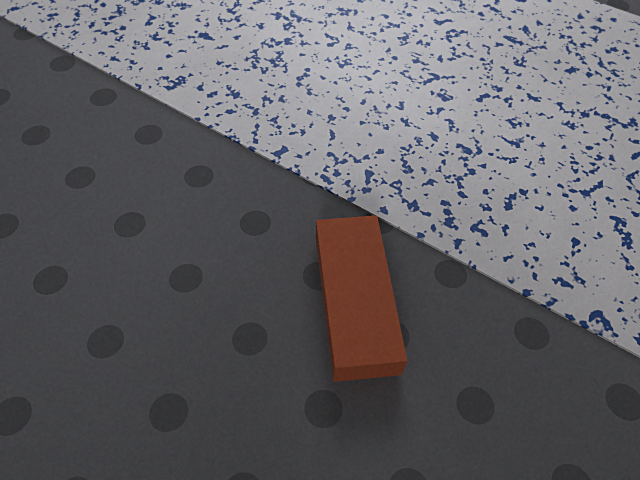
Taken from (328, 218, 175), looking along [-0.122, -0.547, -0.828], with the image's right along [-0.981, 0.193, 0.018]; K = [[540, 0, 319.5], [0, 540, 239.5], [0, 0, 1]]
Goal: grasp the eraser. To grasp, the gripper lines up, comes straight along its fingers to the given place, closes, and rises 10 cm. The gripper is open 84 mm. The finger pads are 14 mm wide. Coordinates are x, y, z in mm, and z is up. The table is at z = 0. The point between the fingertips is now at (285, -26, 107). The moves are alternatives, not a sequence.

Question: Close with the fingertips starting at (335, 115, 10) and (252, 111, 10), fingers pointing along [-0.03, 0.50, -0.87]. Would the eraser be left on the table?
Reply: No.

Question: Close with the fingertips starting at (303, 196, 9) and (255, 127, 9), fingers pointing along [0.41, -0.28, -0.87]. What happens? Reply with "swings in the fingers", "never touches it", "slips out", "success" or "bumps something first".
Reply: never touches it

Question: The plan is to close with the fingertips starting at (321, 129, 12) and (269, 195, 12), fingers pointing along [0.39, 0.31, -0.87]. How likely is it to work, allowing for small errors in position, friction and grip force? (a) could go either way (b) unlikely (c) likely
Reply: b

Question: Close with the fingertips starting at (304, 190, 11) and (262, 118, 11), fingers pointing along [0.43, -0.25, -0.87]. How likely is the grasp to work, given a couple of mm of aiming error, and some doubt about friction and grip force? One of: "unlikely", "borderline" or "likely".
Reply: unlikely
